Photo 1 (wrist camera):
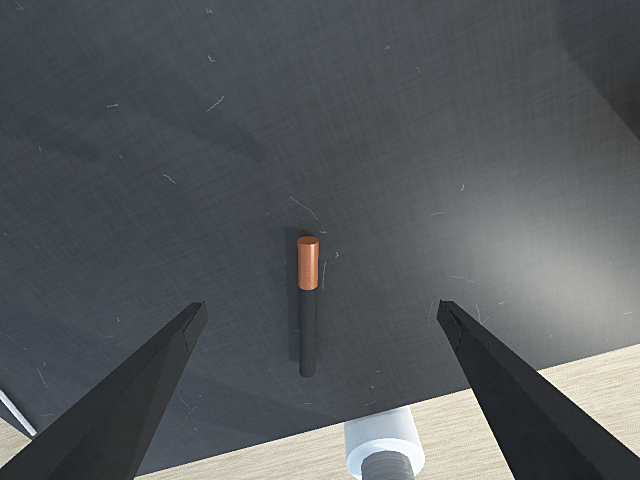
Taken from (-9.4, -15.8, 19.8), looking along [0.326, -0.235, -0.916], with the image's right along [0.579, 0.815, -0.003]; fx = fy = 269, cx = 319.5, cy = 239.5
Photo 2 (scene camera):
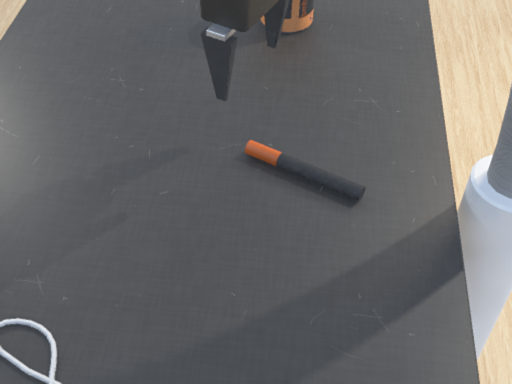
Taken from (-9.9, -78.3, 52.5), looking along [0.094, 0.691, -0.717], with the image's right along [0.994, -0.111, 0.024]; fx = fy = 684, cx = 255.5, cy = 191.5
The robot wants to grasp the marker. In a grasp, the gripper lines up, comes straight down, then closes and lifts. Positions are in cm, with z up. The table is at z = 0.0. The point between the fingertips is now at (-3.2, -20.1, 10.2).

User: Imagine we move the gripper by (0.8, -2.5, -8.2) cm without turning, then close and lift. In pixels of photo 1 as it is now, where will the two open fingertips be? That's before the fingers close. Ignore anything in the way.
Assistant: (233, 262) and (368, 261)

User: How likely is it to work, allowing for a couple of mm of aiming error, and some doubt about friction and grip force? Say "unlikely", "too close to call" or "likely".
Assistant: unlikely

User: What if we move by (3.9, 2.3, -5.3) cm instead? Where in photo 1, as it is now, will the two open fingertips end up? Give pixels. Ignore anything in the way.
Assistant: (306, 280) and (463, 280)

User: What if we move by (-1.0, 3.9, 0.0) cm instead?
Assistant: (258, 246) and (517, 245)
